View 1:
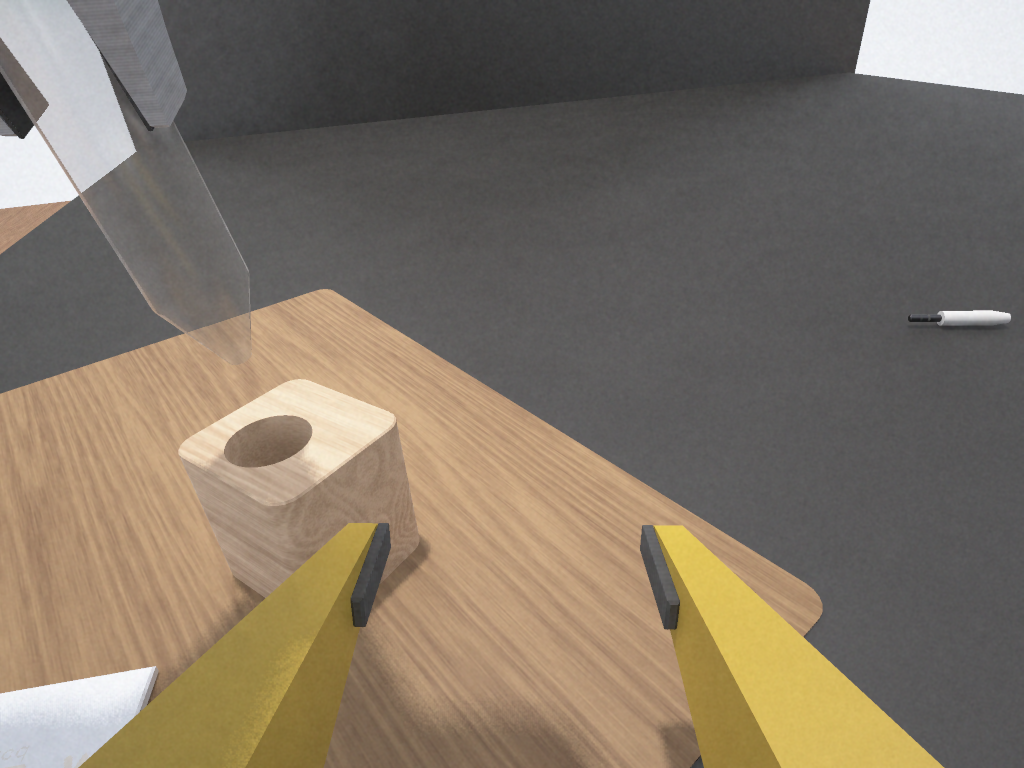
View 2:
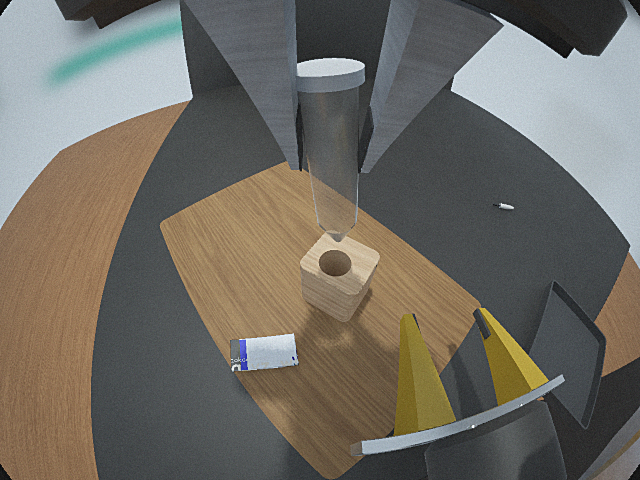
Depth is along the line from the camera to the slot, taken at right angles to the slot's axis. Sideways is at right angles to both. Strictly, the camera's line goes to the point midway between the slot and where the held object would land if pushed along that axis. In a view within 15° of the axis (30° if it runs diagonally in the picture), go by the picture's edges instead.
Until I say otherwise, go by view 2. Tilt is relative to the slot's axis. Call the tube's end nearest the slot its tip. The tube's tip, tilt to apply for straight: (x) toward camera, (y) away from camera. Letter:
x
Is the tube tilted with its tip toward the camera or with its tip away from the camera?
It's tilted 7° with its tip away from the camera.
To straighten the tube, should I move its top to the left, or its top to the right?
Top to the right
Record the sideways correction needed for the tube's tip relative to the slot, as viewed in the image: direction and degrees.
Left, 6°
